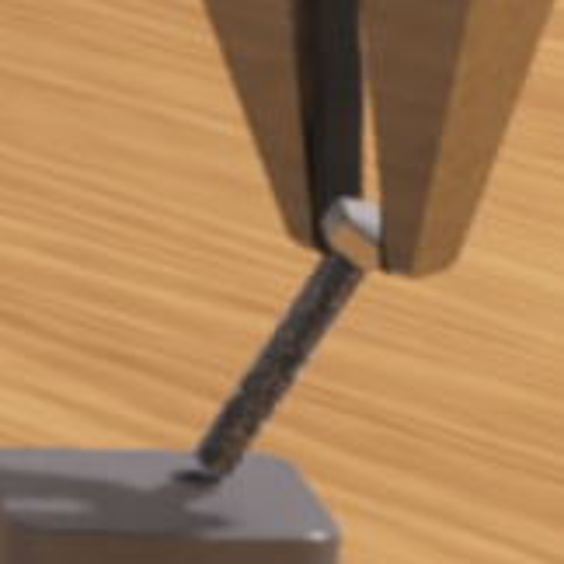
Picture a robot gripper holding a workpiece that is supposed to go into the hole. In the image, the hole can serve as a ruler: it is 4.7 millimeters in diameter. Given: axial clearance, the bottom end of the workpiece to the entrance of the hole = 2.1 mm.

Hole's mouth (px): (195, 477)
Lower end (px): (211, 463)
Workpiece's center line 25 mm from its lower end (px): (366, 233)
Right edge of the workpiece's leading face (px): (231, 474)
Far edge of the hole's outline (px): (195, 470)
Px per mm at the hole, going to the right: 11.9
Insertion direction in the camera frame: [-0.04, 1.00, 0.08]
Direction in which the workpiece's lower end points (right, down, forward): [-0.48, 0.82, 0.32]
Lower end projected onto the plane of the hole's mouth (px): (210, 487)
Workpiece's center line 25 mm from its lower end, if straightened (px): (226, 168)
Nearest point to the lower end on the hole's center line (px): (196, 453)
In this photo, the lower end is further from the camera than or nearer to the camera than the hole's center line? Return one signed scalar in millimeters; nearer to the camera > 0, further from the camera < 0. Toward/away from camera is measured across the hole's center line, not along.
2.9
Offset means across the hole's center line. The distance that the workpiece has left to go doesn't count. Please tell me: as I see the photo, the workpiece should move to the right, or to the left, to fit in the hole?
To the left
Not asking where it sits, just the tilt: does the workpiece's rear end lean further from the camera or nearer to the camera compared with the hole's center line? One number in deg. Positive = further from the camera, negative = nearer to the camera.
-14
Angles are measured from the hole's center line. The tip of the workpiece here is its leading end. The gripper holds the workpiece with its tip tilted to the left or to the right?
The tip is tilted to the left.
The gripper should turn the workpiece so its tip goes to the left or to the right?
So the tip goes to the right.
